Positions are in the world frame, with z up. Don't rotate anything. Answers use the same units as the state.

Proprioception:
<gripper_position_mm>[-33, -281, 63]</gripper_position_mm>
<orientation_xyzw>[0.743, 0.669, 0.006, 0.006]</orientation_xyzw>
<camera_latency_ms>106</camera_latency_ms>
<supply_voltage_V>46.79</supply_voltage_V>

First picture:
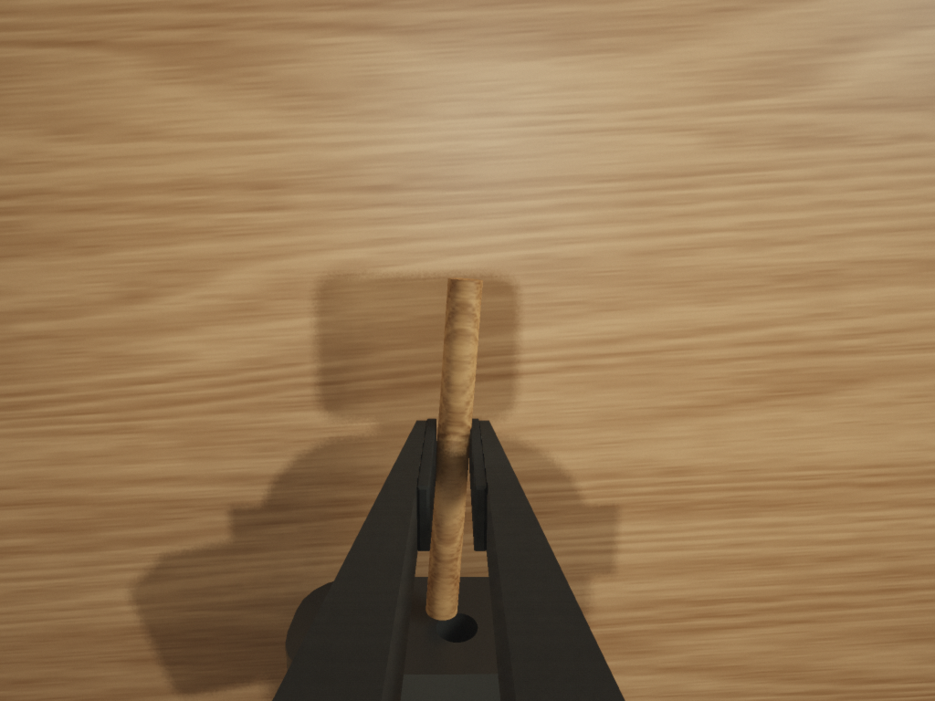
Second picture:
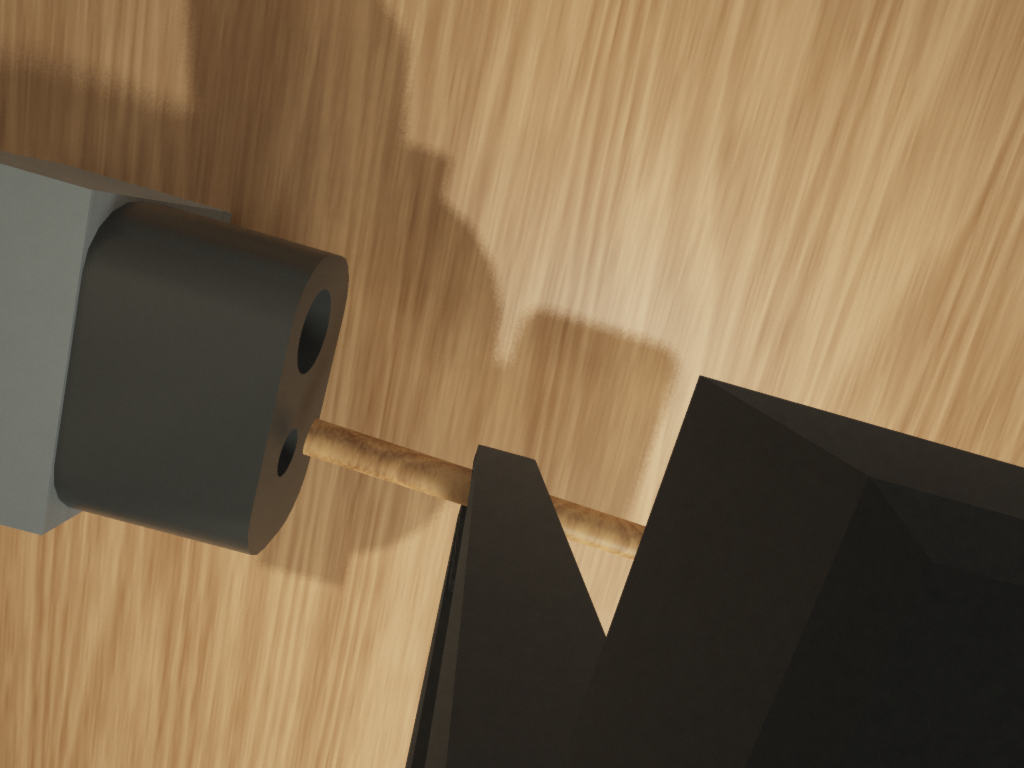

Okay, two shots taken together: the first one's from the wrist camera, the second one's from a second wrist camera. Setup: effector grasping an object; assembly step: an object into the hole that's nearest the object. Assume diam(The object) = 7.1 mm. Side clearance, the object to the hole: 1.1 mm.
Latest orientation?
[0.743, 0.669, 0.006, 0.006]
